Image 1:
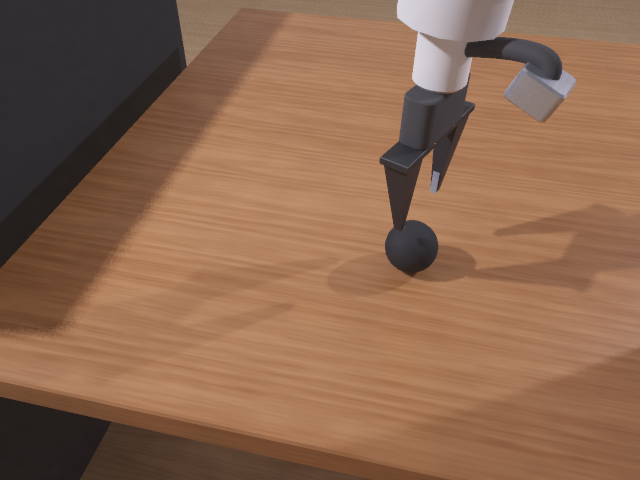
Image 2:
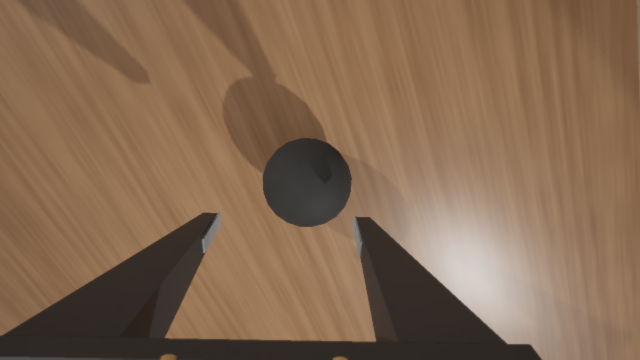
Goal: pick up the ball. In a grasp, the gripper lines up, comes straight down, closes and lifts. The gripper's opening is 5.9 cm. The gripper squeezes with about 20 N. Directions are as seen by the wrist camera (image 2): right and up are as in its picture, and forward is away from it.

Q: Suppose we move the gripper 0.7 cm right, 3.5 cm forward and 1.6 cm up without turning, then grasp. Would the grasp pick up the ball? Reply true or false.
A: true

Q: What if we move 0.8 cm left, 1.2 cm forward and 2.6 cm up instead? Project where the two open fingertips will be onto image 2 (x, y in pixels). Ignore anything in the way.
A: (212, 161) and (334, 165)

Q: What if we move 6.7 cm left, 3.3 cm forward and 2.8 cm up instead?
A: (116, 160) and (225, 163)

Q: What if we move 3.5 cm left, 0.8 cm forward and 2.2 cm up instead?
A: (150, 169) and (276, 173)

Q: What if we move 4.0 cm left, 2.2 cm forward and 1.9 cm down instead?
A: (154, 250) and (270, 252)

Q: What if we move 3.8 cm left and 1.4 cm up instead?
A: (136, 187) and (269, 191)

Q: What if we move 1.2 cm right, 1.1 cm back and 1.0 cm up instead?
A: (242, 197) and (385, 201)

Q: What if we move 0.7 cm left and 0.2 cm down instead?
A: (204, 223) and (336, 227)

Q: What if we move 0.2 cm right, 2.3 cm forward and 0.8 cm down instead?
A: (238, 228) and (352, 231)
